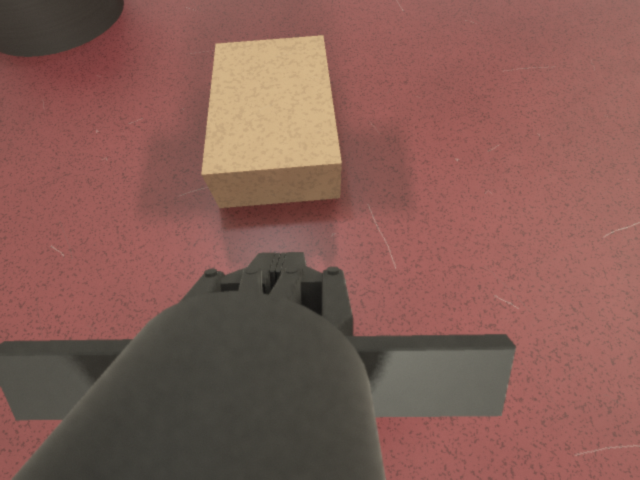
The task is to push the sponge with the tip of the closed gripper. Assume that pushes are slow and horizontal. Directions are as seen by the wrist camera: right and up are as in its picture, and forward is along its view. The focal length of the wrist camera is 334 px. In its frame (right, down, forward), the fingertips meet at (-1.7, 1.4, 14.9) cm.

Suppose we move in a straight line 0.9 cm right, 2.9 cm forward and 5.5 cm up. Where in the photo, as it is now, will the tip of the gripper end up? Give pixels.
(304, 163)

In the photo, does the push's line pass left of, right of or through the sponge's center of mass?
Right of it

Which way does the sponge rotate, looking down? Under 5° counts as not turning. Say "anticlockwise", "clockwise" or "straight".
anticlockwise

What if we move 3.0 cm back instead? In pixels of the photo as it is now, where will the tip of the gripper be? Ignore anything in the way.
(272, 280)

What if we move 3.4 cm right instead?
(358, 272)

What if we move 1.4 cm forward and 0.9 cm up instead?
(285, 251)

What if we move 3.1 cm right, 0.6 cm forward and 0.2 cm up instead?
(349, 266)

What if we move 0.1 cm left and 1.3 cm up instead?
(279, 242)

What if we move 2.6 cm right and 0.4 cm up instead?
(339, 262)

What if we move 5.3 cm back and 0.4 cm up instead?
(261, 276)
